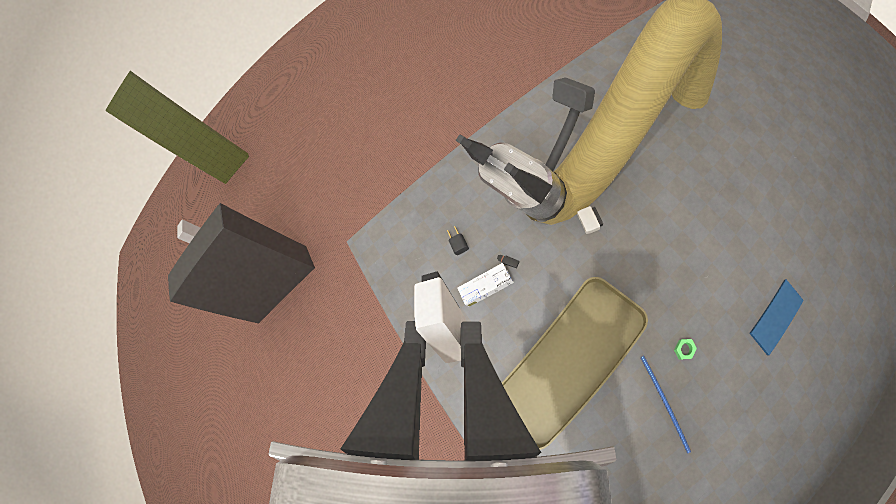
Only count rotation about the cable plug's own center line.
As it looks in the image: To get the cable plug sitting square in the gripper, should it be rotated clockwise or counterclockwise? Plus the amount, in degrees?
Clockwise, 20 degrees
